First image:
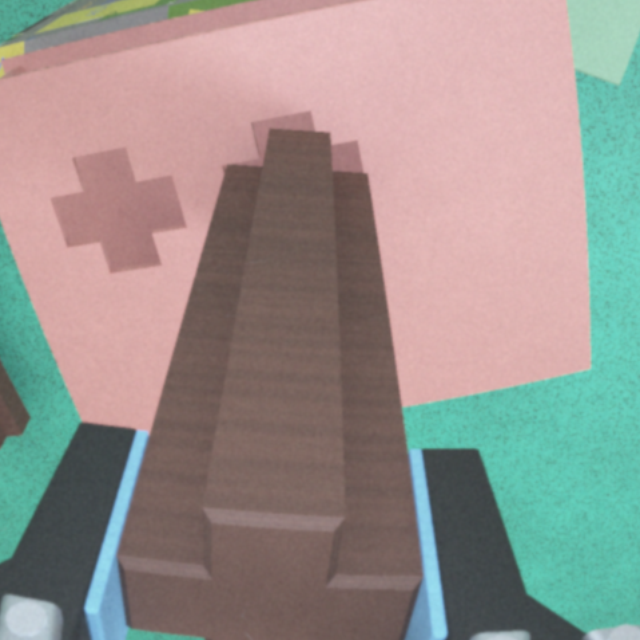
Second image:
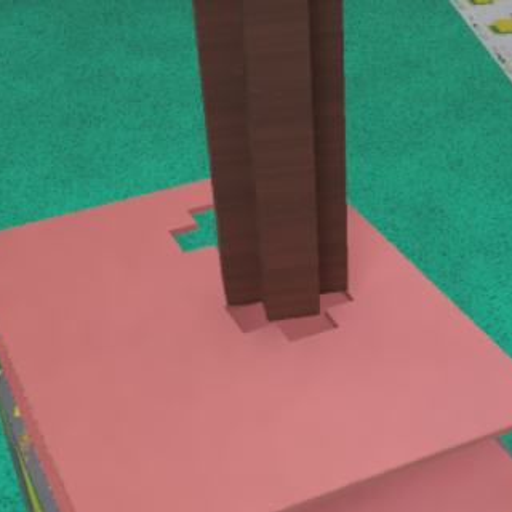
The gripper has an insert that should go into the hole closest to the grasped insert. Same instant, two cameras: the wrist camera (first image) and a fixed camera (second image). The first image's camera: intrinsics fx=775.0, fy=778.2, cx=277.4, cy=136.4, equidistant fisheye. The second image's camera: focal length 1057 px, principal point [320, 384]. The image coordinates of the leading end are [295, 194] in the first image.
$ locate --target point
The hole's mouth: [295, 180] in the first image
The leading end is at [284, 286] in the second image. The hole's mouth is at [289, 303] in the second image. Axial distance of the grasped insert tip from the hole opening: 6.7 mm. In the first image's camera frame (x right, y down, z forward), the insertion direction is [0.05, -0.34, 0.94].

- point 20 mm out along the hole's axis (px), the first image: [293, 210]
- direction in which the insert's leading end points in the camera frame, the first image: [0.05, -0.34, 0.94]
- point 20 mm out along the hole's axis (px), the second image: [285, 249]
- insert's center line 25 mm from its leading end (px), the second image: [279, 217]
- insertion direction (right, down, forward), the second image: [0.03, 0.78, 0.63]
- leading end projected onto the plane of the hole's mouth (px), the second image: [285, 304]
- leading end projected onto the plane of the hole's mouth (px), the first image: [296, 184]

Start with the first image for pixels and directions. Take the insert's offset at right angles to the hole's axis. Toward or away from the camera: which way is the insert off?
Away from the camera

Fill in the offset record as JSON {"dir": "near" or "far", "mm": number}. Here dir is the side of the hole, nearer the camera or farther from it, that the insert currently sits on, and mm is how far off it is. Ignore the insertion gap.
{"dir": "far", "mm": 1.2}

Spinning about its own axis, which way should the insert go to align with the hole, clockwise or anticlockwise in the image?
It should go anticlockwise.

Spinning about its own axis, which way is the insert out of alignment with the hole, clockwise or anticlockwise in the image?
It's out clockwise.

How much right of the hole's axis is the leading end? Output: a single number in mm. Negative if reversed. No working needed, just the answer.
0.4
